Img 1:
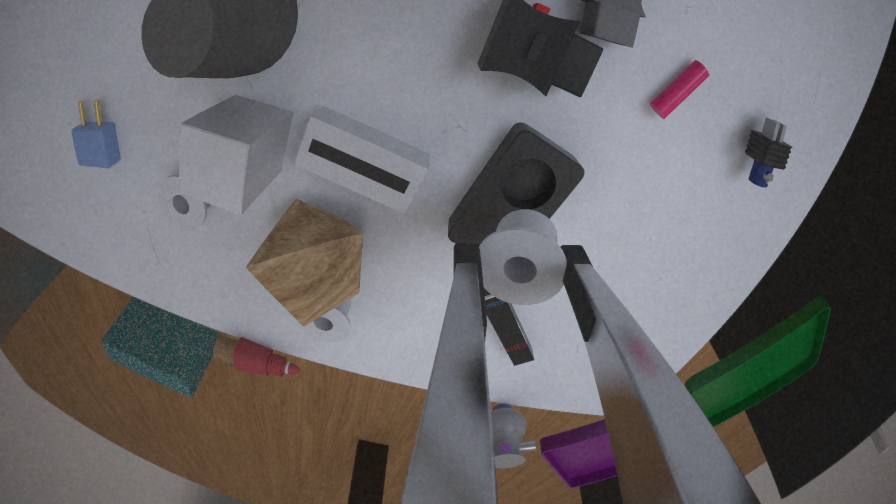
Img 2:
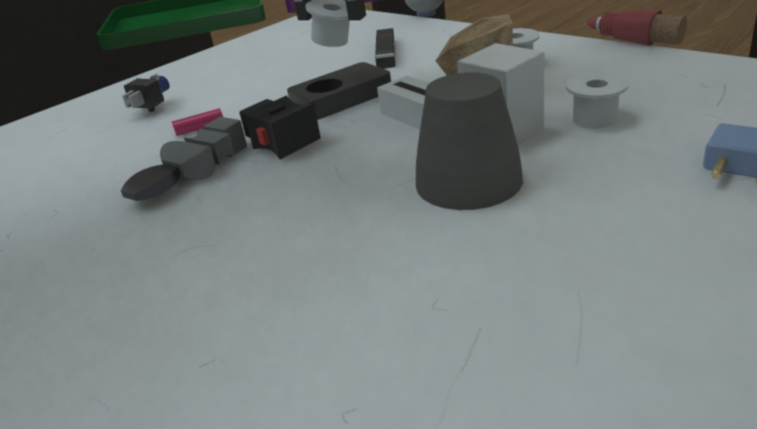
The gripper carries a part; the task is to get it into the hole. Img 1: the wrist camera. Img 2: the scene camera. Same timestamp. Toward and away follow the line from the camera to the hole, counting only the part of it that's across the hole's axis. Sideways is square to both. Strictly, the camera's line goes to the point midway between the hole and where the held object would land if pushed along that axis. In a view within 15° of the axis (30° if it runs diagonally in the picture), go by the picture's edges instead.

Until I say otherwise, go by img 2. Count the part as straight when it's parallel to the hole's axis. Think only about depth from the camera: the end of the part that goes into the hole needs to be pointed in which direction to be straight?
Toward the camera
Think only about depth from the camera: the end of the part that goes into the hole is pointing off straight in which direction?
Away from the camera
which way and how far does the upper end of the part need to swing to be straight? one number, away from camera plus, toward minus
+7°
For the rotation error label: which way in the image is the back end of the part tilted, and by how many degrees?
Right, 13°
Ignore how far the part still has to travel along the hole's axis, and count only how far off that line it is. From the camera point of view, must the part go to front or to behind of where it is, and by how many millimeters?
To front, 5 mm
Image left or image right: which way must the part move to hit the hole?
Image left
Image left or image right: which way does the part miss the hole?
Image right
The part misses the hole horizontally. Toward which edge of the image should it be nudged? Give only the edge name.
left
